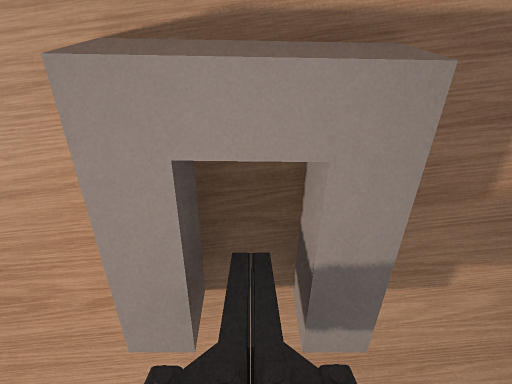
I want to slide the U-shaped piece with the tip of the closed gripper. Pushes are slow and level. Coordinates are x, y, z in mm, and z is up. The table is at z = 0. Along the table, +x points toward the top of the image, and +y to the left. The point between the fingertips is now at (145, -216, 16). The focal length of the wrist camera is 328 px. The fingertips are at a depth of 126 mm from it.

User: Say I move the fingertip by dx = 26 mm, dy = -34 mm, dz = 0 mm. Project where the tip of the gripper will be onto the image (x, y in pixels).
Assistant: (348, 219)

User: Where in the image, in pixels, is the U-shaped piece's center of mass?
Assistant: (250, 199)

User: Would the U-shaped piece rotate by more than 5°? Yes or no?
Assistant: Yes
